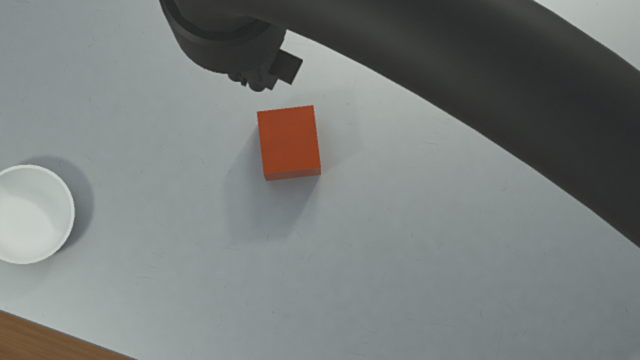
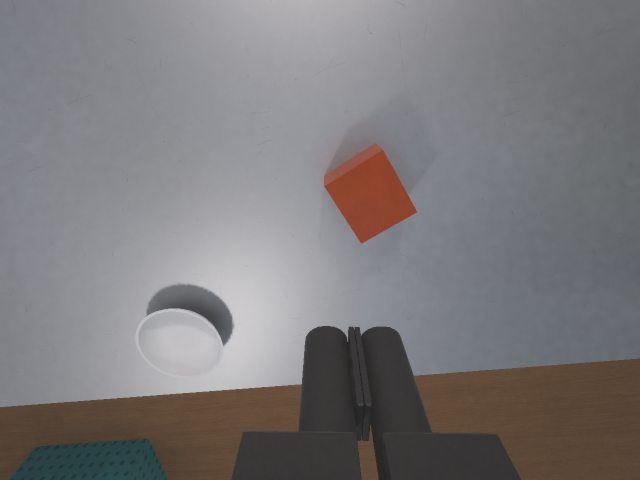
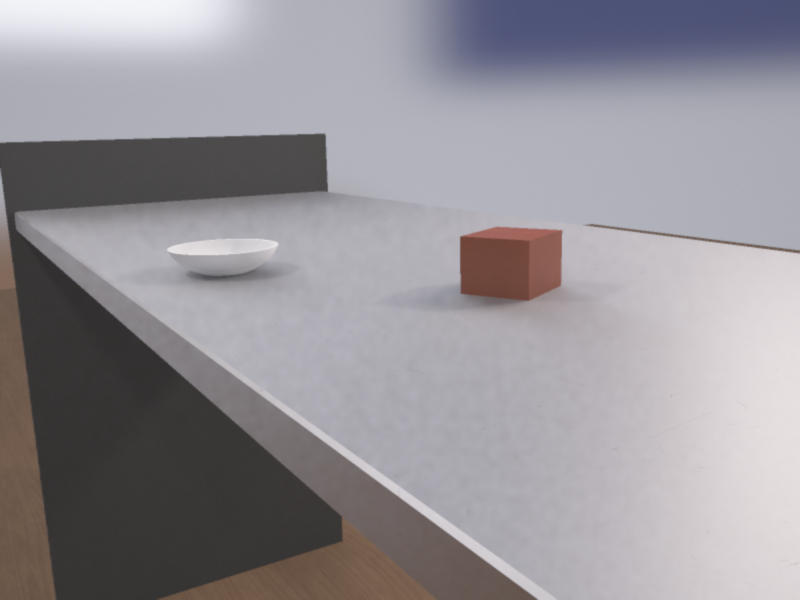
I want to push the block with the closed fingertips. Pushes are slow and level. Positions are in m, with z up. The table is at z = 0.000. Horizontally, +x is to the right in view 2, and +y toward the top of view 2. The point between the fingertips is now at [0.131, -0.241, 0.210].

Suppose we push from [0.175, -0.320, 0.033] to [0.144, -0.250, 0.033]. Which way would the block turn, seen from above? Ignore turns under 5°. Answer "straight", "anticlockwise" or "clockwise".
clockwise
